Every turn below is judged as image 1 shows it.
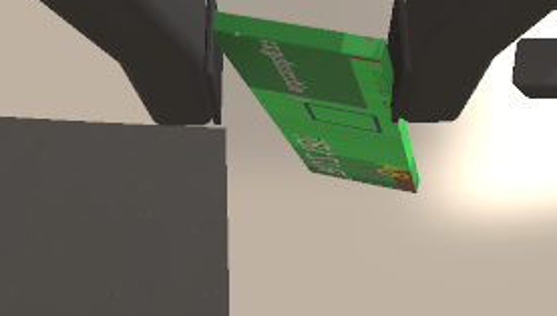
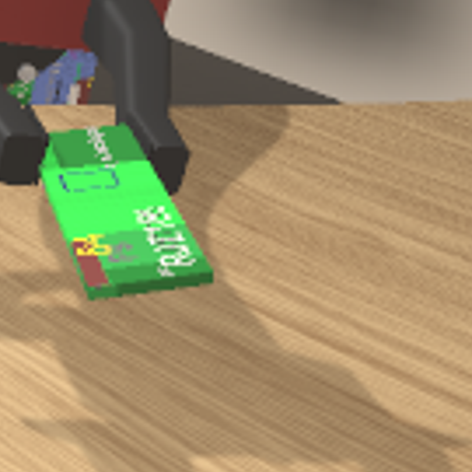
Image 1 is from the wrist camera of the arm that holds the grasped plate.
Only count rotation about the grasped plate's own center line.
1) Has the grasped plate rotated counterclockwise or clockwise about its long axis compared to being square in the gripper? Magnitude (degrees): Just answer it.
Clockwise, 15°
